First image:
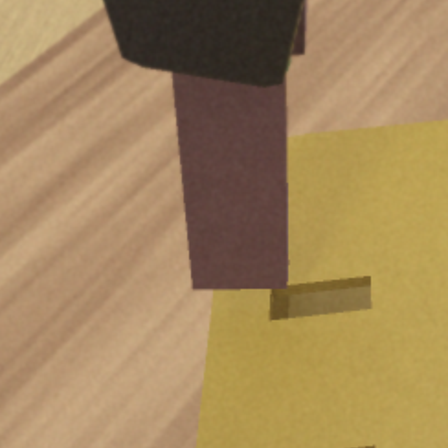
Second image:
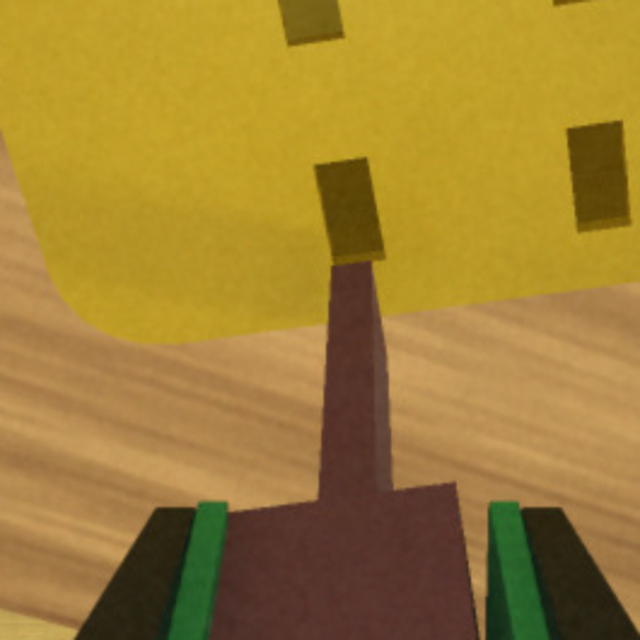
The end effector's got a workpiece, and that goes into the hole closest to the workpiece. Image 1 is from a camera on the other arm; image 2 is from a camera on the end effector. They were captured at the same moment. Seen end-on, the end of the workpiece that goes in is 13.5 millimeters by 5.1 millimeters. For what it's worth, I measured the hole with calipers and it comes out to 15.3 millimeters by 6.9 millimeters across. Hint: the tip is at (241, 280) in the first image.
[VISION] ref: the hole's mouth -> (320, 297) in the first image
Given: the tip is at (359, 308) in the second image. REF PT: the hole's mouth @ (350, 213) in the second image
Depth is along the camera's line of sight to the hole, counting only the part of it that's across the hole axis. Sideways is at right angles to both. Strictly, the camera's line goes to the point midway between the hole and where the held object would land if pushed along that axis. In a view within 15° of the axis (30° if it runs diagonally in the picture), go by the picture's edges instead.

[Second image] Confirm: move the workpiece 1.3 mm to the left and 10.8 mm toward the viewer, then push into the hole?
No. Swing the workpiece's tail end 9° away from the viewer, pivoting on its tip. Then make that move, and guide it straight in.
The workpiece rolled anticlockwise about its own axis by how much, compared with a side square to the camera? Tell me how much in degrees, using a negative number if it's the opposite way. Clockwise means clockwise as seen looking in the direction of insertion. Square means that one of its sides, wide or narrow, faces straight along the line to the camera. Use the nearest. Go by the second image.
9
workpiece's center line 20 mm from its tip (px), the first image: (236, 183)
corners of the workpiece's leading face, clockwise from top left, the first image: (201, 272), (282, 272), (281, 288), (199, 288)
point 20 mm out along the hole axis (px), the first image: (300, 203)
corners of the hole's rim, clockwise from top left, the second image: (312, 165), (367, 157), (386, 259), (333, 266)
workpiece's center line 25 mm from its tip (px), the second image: (359, 422)
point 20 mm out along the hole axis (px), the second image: (348, 310)
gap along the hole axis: 5.1 mm
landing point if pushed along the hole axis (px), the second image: (359, 284)
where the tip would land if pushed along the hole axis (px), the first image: (248, 303)
